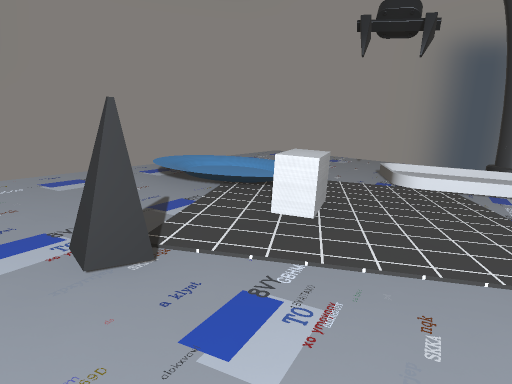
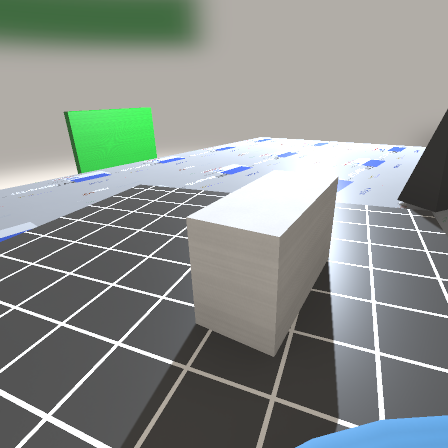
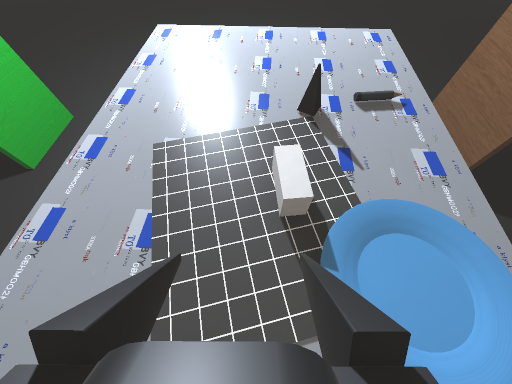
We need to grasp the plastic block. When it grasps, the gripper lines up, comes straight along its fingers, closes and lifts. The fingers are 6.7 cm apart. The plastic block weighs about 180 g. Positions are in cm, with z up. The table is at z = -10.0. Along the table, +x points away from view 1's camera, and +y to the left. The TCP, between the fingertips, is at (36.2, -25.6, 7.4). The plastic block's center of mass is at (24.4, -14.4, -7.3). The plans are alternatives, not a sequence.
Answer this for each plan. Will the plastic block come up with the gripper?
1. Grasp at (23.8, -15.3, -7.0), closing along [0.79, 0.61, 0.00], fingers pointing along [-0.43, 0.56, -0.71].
No
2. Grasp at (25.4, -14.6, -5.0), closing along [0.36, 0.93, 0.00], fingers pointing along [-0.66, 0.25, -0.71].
Yes
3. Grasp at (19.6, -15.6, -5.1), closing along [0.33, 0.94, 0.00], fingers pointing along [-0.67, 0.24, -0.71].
No
